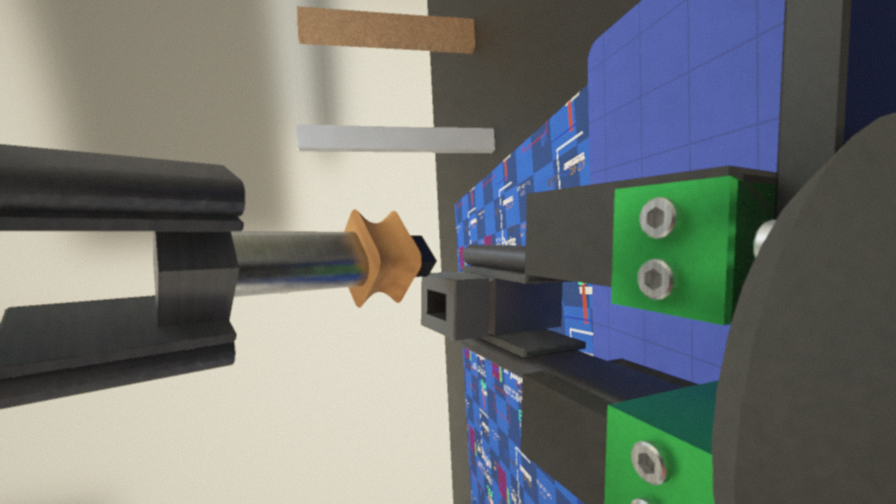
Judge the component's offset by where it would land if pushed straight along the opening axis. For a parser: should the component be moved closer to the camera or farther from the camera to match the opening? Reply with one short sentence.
It should be moved farther from the camera.
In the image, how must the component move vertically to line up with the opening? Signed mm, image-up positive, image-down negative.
-12.3 mm
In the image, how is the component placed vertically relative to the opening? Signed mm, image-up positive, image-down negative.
+12.3 mm
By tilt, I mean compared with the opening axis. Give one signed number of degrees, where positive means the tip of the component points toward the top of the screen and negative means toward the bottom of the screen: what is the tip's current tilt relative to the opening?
2
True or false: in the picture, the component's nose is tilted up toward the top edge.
True
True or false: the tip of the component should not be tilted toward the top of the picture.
True
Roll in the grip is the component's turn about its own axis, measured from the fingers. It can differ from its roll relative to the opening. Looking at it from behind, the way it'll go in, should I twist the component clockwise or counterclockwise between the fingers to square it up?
counterclockwise
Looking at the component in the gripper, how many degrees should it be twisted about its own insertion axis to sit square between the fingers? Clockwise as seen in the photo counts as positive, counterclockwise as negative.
-25°
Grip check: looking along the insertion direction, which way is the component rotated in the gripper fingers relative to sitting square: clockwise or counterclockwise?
Clockwise
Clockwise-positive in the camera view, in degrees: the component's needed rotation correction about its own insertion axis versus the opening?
-43°
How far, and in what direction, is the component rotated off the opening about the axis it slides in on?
43 degrees clockwise
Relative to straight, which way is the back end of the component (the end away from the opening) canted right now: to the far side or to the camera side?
Camera side
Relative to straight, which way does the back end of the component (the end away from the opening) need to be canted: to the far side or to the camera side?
Far side
